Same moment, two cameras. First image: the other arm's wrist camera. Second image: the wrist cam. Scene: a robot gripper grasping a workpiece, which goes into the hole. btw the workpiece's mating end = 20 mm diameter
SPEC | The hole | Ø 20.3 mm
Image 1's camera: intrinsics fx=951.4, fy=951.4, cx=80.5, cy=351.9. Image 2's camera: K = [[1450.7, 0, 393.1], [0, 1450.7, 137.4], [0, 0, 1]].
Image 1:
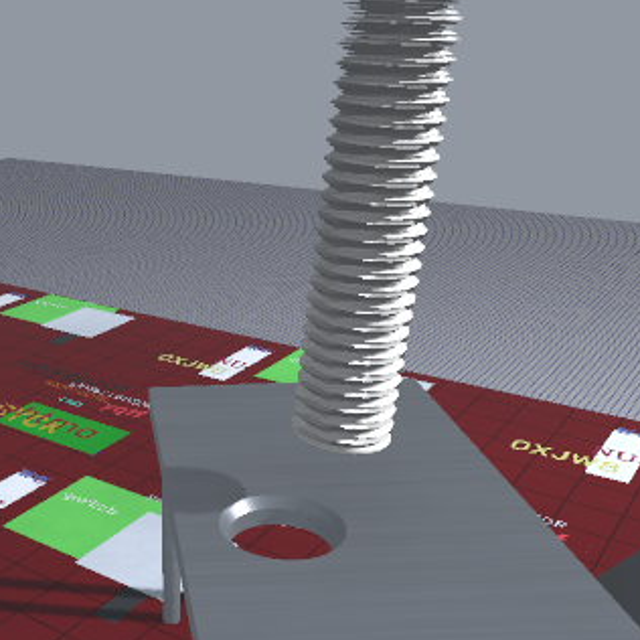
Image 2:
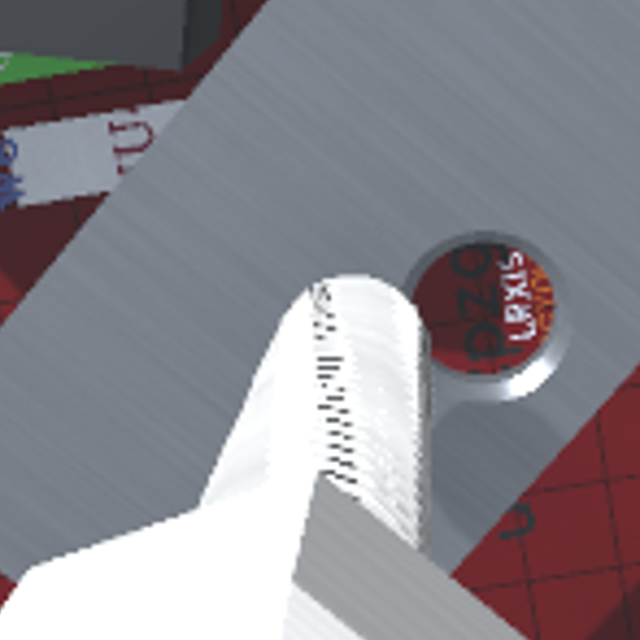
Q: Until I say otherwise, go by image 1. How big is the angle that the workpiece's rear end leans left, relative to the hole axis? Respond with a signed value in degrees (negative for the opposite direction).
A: -3.9
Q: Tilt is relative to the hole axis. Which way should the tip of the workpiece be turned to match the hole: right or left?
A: Right
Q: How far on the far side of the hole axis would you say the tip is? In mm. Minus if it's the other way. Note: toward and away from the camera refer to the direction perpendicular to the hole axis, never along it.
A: 14.2
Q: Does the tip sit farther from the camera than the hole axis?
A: yes
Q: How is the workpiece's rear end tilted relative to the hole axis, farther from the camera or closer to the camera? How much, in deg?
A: closer, 1.0°
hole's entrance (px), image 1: (282, 525)
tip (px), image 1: (340, 433)
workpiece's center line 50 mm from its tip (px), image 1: (376, 185)
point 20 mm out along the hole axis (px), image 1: (286, 431)
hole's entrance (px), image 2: (484, 317)
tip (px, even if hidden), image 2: (353, 349)
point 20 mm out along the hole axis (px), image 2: (494, 365)
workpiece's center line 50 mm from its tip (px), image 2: (325, 481)
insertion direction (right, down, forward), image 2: [0.00, -0.17, 0.99]
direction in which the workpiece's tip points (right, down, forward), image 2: [0.02, -0.10, 0.99]
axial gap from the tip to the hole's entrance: 13.8 mm
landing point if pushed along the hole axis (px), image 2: (356, 317)
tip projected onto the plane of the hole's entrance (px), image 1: (336, 494)
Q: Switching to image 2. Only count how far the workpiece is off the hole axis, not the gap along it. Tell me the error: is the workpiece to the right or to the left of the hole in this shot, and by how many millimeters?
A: To the left, 17.4 millimeters
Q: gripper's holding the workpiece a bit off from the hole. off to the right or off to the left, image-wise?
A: to the left
